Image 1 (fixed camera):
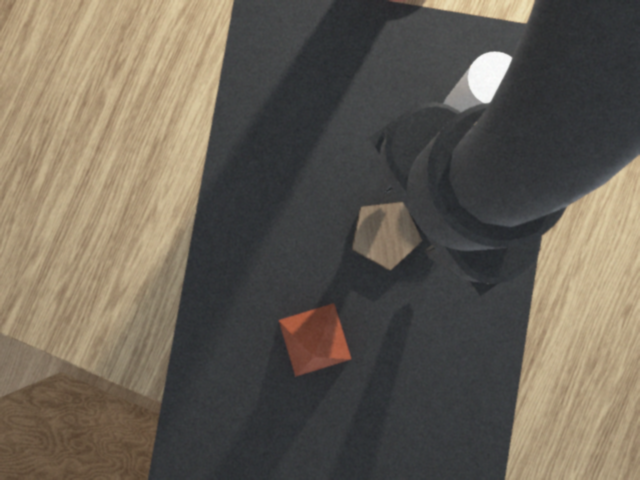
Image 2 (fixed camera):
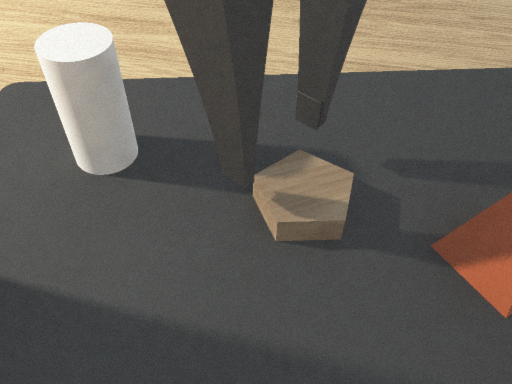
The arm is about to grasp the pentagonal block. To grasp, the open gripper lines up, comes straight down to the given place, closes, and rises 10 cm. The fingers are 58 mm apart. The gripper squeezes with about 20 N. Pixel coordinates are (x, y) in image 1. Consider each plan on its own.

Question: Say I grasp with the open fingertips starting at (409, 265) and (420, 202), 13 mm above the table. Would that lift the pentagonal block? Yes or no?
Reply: No

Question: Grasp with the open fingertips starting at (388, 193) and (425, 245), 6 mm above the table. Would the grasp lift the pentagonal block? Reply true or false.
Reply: true

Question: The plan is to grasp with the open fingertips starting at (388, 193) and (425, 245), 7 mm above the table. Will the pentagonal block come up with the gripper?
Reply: Yes
